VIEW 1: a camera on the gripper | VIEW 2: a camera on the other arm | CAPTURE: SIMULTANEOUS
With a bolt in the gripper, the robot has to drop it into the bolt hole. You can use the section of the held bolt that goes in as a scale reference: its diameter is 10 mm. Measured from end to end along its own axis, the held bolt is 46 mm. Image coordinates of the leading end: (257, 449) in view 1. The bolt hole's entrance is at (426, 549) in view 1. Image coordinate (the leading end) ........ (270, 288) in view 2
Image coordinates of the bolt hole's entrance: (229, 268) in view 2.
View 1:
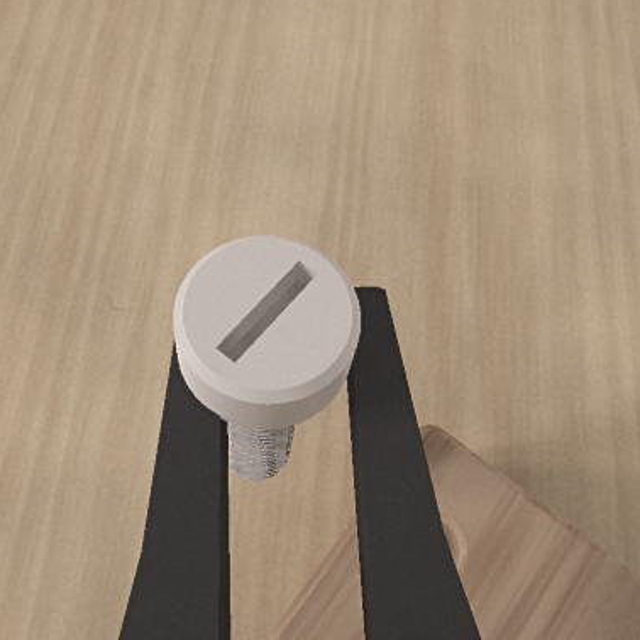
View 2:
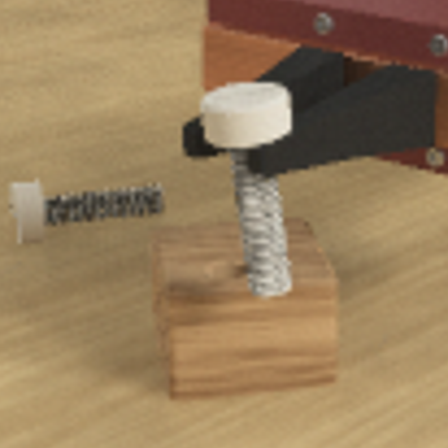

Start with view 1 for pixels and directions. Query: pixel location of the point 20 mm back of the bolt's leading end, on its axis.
(260, 402)
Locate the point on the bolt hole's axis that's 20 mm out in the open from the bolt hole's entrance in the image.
(449, 534)
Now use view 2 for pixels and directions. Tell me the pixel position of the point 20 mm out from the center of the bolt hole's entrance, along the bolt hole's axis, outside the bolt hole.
(227, 192)
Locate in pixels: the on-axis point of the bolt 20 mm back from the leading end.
(259, 207)
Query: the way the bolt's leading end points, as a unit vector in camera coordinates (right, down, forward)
[0.09, 0.91, 0.41]
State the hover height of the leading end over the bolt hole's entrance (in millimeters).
6.9
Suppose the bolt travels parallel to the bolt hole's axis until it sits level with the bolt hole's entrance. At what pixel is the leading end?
(270, 315)
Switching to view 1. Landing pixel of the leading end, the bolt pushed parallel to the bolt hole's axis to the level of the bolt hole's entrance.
(259, 458)
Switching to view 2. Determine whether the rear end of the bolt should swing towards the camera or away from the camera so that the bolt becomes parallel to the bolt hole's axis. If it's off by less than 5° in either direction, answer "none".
none
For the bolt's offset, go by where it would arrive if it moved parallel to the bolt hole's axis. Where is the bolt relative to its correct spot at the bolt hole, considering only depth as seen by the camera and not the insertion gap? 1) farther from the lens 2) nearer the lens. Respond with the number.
2
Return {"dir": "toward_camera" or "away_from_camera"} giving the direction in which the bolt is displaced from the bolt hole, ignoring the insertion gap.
{"dir": "toward_camera"}
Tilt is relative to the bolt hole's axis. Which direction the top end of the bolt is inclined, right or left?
It is inclined to the left.
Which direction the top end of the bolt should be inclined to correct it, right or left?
It should be inclined to the right.
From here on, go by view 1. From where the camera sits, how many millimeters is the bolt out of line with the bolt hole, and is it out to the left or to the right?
25.5 mm, to the left
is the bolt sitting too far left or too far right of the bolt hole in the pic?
too far left
